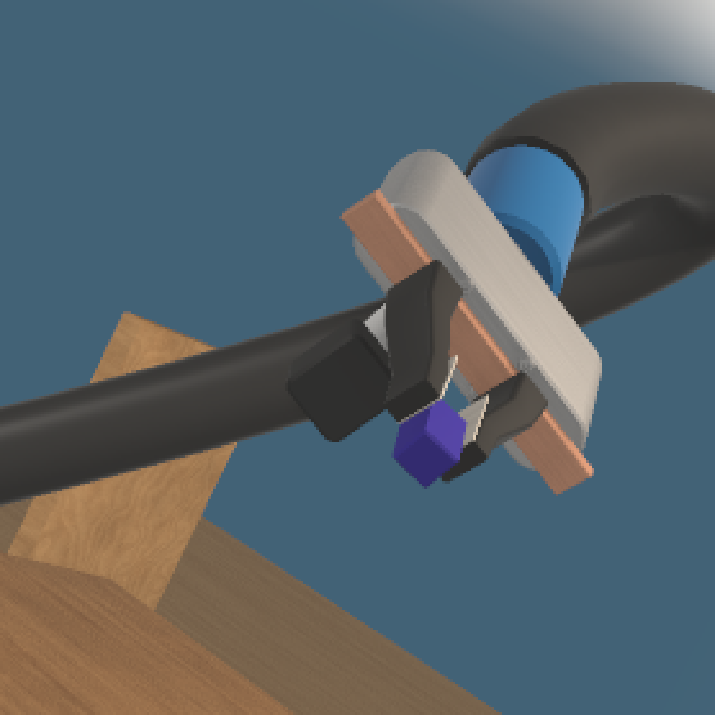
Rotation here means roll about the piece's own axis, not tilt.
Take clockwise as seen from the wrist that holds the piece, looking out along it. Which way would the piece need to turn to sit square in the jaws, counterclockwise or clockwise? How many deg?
Counterclockwise, 8°

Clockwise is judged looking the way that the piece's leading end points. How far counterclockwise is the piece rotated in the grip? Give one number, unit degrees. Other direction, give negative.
-8
